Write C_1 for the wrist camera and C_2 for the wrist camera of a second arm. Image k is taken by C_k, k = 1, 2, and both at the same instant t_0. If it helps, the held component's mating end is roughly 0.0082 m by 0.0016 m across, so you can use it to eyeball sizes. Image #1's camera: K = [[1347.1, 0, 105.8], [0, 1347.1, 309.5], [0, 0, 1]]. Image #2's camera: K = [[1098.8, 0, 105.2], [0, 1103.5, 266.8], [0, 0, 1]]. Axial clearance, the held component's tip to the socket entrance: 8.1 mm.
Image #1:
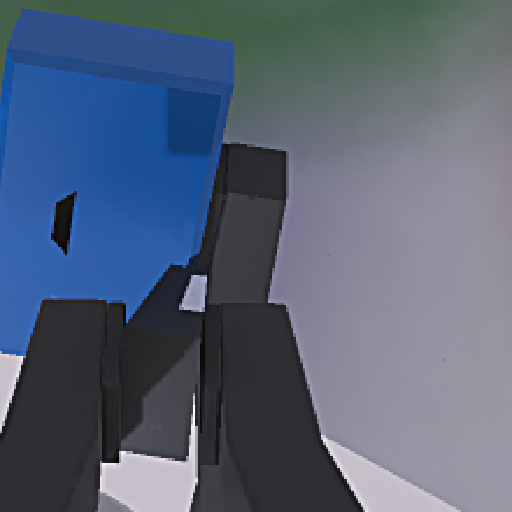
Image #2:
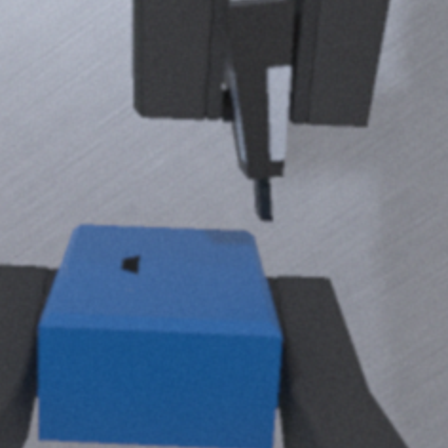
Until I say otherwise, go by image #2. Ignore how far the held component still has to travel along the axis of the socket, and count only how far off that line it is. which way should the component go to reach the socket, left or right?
left

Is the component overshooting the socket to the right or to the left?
right

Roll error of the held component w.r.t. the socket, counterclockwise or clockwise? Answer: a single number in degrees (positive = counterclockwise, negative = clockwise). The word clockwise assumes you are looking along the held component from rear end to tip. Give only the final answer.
5

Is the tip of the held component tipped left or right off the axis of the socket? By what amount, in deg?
7° right

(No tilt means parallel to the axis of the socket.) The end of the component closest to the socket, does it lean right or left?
It leans right.
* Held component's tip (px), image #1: (192, 275)
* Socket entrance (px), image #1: (62, 222)
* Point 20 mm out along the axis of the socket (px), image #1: (46, 293)
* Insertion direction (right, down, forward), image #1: [0.08, -0.52, 0.85]
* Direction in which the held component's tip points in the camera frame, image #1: [0.20, -0.49, 0.85]
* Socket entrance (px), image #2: (130, 264)
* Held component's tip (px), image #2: (263, 216)
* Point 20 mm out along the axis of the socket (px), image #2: (134, 130)
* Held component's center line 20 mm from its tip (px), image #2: (254, 78)
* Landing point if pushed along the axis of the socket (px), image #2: (259, 270)
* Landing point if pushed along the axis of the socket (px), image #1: (194, 247)

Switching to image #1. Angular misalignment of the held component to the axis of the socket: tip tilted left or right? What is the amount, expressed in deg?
7° right

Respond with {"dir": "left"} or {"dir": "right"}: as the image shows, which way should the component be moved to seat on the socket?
{"dir": "left"}

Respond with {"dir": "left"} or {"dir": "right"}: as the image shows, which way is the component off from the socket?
{"dir": "right"}
